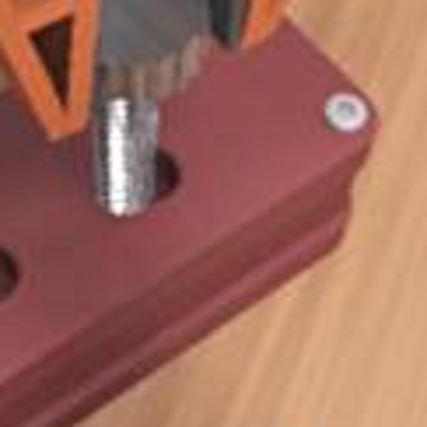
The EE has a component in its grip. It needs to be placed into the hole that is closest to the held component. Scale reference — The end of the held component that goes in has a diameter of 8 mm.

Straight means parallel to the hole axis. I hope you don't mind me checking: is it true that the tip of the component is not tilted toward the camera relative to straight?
No
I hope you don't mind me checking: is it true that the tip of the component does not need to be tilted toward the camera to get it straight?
Yes
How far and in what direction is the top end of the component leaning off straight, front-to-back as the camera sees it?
1.8° away from the camera
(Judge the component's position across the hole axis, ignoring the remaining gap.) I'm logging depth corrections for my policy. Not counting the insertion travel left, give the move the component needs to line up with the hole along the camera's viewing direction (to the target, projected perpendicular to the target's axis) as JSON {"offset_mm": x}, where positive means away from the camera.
{"offset_mm": 4.1}
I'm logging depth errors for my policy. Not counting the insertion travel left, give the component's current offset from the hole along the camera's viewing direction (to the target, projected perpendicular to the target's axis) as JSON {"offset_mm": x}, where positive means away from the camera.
{"offset_mm": -4.1}
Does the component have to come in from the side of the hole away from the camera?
No
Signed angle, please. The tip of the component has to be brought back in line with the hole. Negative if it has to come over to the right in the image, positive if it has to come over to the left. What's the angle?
2.0°
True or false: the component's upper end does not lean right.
true
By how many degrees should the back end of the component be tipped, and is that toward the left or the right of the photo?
2.0°, toward the right.
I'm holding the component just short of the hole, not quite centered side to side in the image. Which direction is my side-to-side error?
Leftward.
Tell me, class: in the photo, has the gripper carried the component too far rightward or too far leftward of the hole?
It has carried it too far leftward.
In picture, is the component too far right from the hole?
No
